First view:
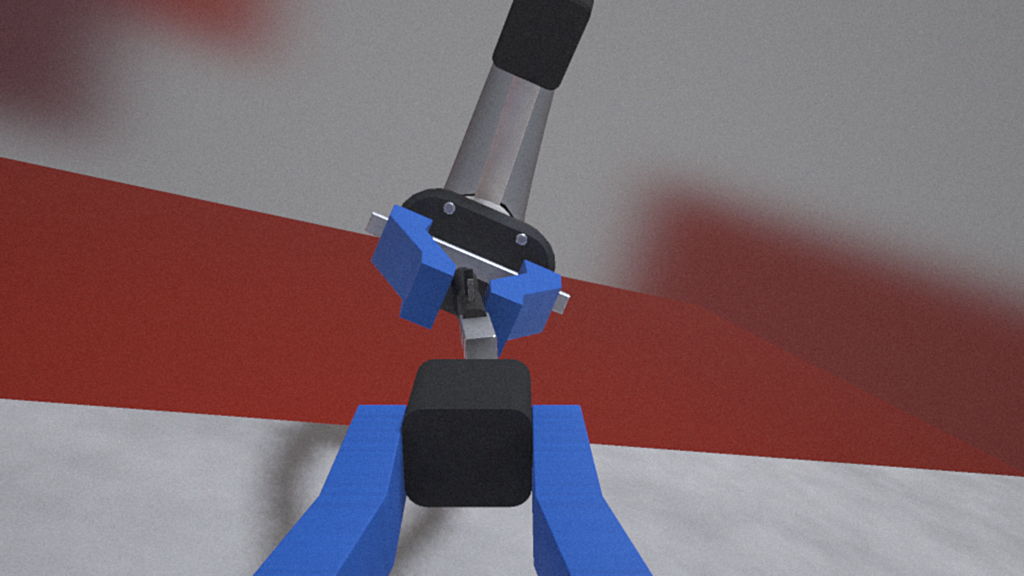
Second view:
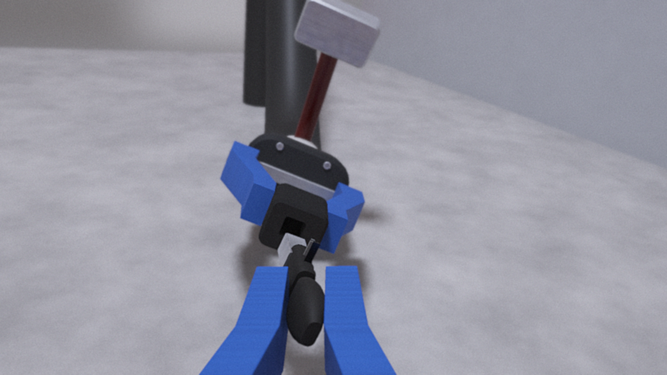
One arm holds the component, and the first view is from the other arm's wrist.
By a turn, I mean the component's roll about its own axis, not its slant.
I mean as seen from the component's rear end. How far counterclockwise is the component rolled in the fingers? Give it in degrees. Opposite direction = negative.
-27

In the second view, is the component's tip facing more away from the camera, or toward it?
Away

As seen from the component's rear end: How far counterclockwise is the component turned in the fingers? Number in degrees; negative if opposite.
-27
